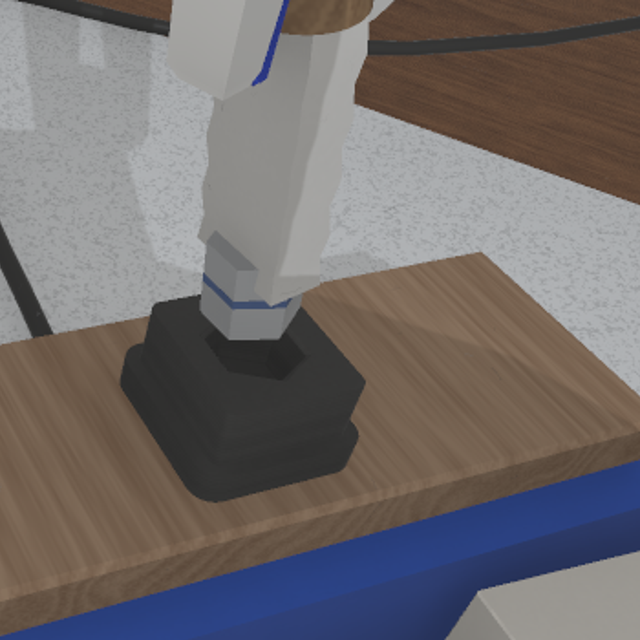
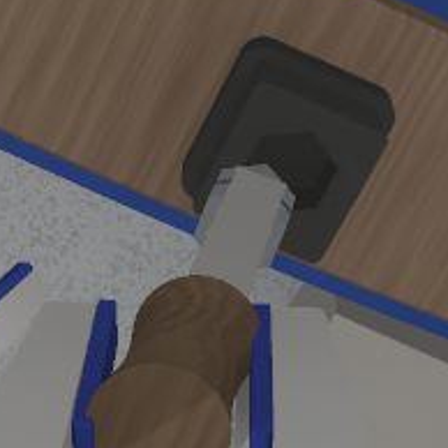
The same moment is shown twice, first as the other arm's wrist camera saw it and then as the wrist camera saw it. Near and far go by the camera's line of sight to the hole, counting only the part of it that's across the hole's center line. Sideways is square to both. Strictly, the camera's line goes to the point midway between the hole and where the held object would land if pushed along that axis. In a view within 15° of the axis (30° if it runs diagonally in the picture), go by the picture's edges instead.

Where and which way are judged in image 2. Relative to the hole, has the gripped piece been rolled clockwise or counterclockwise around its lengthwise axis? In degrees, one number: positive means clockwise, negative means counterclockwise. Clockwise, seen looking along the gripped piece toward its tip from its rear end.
-6
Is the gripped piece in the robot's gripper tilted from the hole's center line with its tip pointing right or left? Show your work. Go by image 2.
Tip at (251, 201)
50 mm back along its center line: (176, 385)
If it were straight, that would be at (252, 420)
The difference has a component of 73.7 px left
At about 10.46 px/mm, that's 73.7 / 10.46 = 7.0 mm
Its rear end leans asin(7.0 / 50) = 8° that way, so its tip points right
=> right
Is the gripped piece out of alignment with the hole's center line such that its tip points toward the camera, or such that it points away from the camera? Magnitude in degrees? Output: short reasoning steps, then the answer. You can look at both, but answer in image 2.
Tip at (251, 201)
50 mm back along its center line: (176, 385)
If it were straight, that would be at (252, 420)
The difference has a component of 33.9 px toward the camera
At about 8.36 px/mm, that's 33.9 / 8.36 = 4.1 mm
Its rear end leans asin(4.1 / 50) = 5° that way, so its tip points away from the camera
=> away, 5 deg
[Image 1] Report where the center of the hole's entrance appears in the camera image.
(256, 343)
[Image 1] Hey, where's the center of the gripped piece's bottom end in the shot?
(249, 311)
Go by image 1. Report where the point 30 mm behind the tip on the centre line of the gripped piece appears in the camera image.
(281, 89)
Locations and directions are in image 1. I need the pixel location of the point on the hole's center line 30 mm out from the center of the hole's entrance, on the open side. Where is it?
(327, 135)
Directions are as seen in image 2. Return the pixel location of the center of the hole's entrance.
(289, 175)
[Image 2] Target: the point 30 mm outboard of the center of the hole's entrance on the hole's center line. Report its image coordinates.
(297, 281)
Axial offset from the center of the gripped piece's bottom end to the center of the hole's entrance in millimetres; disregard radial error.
8.2 mm
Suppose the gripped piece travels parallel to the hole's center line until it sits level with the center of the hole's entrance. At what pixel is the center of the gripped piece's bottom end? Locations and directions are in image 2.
(251, 175)
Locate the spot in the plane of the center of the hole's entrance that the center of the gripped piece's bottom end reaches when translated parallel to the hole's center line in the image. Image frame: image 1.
(232, 361)
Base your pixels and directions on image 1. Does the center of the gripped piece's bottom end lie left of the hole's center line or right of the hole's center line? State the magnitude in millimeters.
left, 2.0 mm
